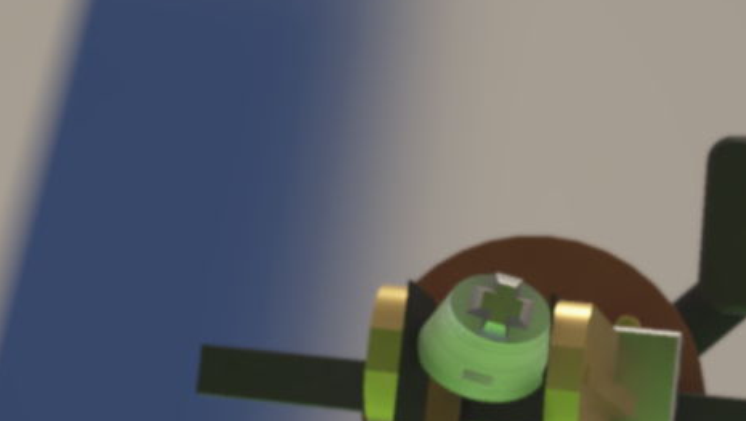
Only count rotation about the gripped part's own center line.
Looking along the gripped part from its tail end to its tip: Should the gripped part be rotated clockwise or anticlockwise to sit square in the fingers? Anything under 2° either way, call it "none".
Clockwise
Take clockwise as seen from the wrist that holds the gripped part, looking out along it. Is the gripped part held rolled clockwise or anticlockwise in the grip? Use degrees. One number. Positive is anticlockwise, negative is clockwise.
+9
